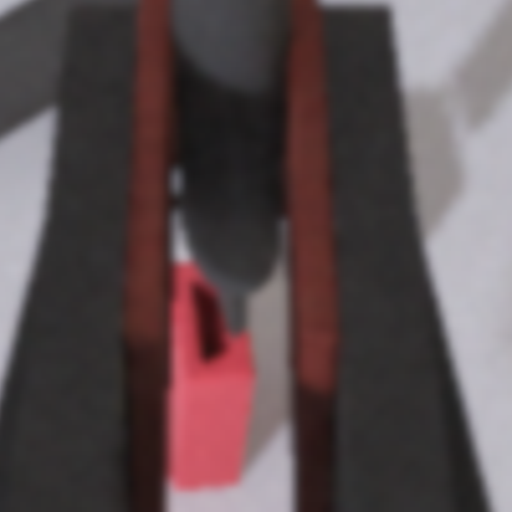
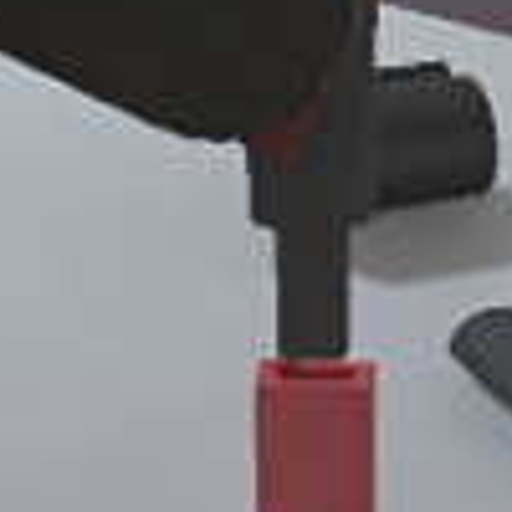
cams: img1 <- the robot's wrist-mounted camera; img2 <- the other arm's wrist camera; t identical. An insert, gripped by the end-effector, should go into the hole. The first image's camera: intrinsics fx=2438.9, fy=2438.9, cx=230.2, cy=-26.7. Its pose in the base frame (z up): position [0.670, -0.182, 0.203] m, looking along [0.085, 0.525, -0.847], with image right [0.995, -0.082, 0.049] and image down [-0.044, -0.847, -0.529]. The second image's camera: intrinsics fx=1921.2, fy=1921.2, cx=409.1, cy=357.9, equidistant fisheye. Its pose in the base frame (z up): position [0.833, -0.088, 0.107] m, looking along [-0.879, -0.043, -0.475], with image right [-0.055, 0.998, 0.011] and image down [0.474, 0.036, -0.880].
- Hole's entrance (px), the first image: (211, 317)
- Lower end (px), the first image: (230, 303)
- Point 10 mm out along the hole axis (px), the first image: (216, 263)
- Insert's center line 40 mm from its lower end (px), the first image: (230, 50)
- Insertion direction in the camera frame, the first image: [-0.05, 0.53, 0.85]
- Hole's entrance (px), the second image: (315, 373)
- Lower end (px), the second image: (313, 357)
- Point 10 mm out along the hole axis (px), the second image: (313, 271)
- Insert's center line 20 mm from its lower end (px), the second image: (312, 141)
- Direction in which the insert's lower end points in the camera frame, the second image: [-0.01, 0.90, 0.43]
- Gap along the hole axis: 2.3 mm
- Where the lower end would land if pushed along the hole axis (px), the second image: (314, 381)
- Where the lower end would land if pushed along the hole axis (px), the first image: (229, 316)
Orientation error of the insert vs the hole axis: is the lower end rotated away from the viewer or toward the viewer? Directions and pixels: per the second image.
Toward
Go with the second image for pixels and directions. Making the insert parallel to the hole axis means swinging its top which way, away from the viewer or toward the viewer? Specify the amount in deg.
Toward, 3 deg
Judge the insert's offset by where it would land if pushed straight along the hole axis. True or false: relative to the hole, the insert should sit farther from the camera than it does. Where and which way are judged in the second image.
True
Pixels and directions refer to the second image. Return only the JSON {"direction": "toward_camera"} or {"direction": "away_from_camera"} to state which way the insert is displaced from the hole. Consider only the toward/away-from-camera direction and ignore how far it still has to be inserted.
{"direction": "toward_camera"}
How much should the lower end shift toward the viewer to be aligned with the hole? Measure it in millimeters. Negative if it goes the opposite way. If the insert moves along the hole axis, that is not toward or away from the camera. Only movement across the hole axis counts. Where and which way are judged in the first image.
0.3
